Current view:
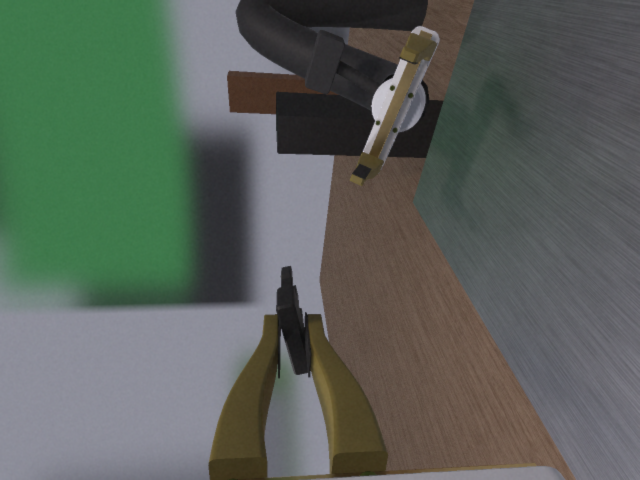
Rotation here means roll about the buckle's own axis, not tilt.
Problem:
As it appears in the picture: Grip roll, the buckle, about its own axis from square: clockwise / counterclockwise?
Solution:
Counterclockwise

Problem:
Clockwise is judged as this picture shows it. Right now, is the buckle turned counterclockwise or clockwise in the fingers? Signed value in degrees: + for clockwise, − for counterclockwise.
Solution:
-14

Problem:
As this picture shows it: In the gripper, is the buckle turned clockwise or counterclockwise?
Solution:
Counterclockwise
